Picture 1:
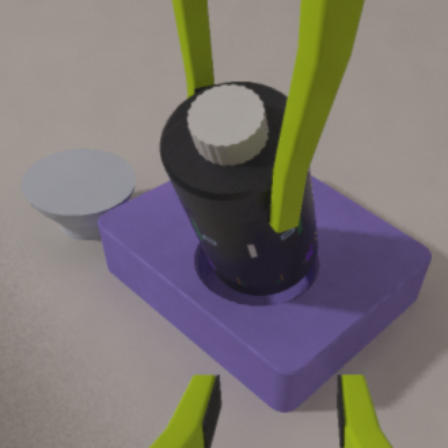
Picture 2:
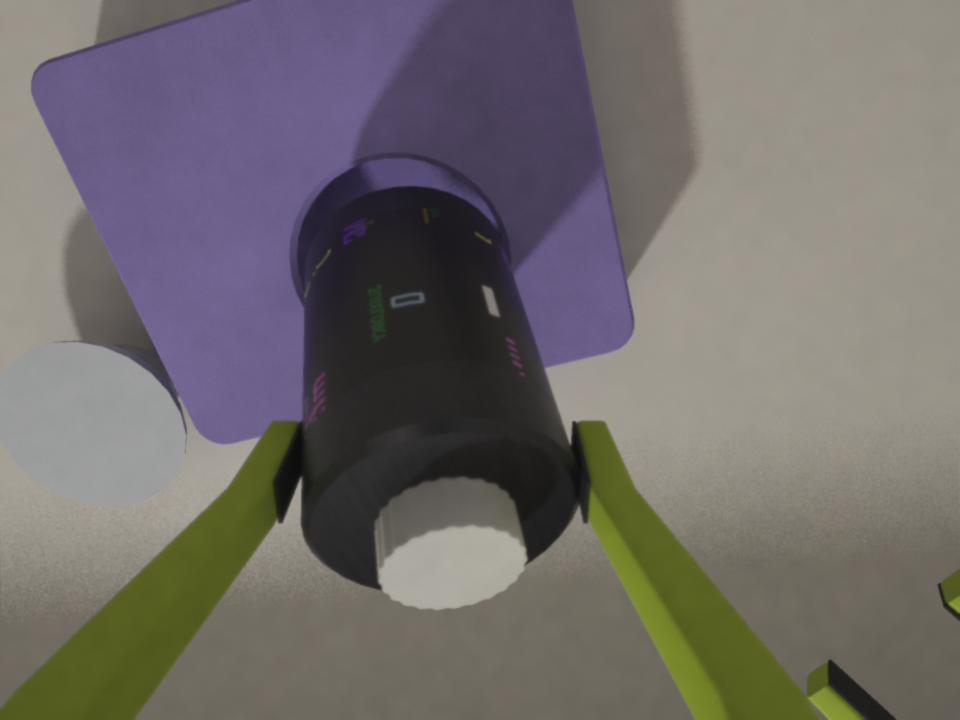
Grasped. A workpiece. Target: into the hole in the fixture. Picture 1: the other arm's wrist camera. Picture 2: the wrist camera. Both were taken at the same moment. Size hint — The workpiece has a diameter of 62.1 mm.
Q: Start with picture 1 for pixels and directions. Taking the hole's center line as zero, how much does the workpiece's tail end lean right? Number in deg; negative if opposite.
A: -10

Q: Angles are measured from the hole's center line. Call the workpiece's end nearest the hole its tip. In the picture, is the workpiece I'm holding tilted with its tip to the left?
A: No

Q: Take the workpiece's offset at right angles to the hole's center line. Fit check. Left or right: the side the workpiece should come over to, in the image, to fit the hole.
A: Left

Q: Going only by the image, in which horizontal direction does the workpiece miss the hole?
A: Rightward

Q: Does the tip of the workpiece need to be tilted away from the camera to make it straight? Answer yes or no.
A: no

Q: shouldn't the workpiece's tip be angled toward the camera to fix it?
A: yes

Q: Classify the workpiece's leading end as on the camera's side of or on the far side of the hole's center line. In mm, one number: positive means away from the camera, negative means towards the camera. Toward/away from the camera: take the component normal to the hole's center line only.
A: -1.8

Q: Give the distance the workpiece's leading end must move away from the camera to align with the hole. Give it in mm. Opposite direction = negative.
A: 1.8
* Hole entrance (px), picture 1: [257, 259]
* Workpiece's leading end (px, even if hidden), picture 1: [263, 247]
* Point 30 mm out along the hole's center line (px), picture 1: [259, 219]
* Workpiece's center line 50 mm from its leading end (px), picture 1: [249, 196]
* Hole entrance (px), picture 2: [400, 266]
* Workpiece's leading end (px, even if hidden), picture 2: [407, 272]
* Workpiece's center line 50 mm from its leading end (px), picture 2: [424, 382]
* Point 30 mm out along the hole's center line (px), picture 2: [390, 297]
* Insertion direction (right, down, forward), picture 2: [0.00, -0.41, 0.91]
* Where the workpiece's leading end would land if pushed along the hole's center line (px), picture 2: [410, 261]
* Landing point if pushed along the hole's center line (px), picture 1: [262, 262]

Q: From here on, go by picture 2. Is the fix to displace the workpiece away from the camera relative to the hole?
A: Yes

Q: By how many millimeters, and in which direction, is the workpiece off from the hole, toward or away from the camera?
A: 2.6 mm toward the camera

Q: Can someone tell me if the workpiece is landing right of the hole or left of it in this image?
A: It's landing right of it.

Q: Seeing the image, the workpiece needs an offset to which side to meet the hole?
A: The left

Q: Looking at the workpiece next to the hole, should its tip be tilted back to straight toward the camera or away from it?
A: Its tip should be tilted back away from the camera.

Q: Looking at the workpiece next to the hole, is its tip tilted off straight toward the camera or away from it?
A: Its tip is tilted off toward the camera.
